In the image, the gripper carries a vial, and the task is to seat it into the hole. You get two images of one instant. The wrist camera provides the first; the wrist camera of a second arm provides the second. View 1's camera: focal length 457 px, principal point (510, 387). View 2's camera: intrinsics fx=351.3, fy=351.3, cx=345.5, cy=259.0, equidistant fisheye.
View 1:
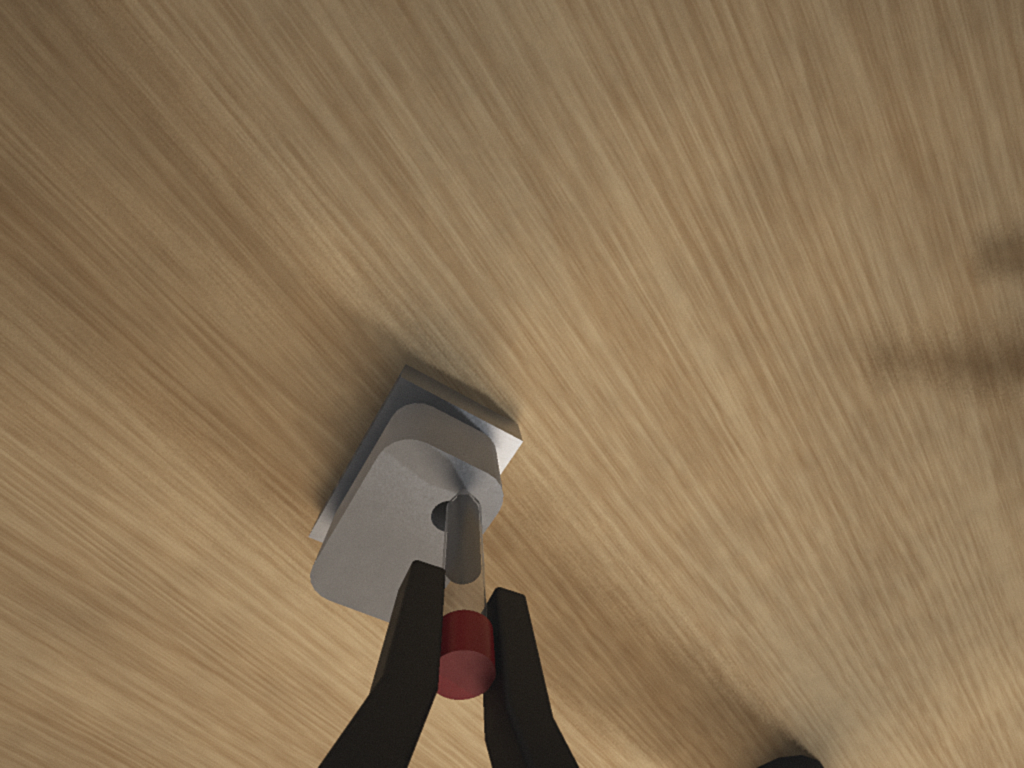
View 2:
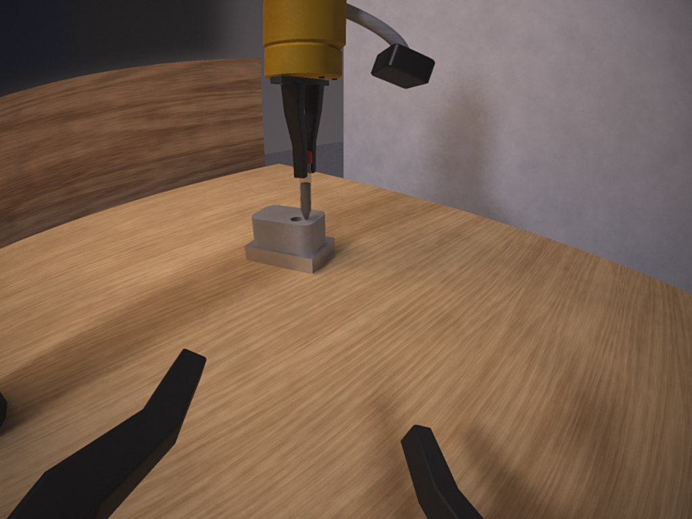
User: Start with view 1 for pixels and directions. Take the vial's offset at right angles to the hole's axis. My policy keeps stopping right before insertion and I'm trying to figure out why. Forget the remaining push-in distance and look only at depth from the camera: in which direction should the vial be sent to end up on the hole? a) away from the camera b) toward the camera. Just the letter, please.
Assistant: a

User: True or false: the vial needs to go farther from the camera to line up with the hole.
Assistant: True

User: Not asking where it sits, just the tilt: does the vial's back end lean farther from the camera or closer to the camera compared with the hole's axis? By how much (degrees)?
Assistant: 1° closer
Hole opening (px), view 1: (449, 516)
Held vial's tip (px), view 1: (463, 492)
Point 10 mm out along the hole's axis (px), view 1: (449, 535)
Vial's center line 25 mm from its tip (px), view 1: (463, 539)
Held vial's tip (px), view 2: (306, 220)
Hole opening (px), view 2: (296, 219)
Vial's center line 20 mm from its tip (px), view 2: (305, 200)
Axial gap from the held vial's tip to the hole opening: 0.2 mm
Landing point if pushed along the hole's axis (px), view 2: (306, 220)
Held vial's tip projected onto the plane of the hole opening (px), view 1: (463, 492)

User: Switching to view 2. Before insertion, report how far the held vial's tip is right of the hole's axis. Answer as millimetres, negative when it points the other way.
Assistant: +9.6

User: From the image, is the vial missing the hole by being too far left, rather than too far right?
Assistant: No
